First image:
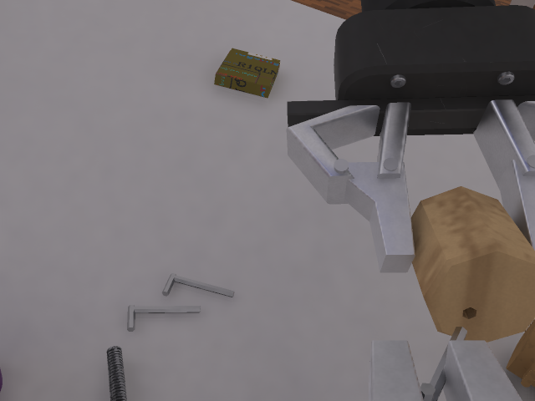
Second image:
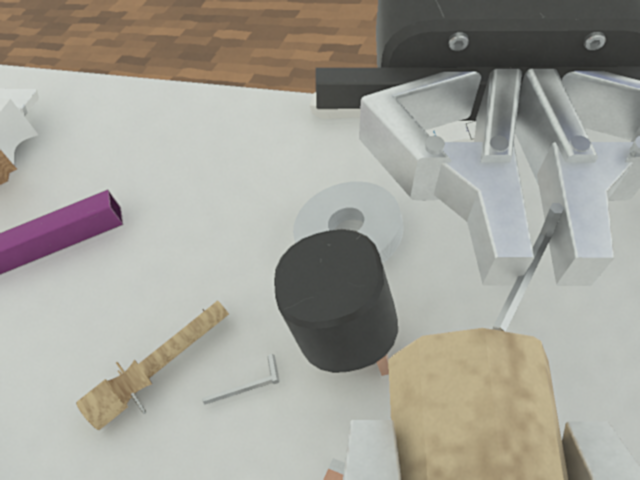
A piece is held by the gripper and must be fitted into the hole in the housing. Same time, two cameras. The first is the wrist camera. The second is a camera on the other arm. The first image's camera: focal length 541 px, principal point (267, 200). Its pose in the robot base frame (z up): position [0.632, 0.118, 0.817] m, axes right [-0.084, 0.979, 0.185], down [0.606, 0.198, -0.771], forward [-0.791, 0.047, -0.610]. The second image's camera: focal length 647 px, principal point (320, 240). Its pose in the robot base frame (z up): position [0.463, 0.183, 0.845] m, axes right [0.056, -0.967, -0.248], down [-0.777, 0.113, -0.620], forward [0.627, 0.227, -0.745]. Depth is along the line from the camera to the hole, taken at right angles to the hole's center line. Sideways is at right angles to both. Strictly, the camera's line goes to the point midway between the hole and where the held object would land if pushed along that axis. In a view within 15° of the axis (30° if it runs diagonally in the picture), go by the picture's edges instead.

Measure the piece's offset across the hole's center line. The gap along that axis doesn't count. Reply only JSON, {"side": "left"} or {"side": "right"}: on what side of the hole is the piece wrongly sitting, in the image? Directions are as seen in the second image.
{"side": "right"}
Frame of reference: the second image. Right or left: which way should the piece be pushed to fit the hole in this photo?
It should be pushed to the left.
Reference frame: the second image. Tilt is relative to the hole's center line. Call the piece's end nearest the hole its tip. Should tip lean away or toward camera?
away
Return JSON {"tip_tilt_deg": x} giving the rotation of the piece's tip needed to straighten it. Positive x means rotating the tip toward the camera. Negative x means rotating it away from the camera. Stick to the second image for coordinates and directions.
{"tip_tilt_deg": -14}
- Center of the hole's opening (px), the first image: (469, 313)
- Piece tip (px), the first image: (461, 330)
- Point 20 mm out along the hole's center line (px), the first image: (493, 368)
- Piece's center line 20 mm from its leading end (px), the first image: (435, 386)
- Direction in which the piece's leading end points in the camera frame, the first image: [0.54, -0.48, 0.69]
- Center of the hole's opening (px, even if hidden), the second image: (484, 361)
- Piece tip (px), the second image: (498, 331)
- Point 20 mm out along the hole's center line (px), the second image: (474, 277)
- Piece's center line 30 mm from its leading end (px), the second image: (545, 235)
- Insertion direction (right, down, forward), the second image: [-0.01, 0.88, -0.48]
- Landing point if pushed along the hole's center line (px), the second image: (502, 361)
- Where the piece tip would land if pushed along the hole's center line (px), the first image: (454, 313)
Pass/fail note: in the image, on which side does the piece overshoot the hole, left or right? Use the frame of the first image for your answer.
Left
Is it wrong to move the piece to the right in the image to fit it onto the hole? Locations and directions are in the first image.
No
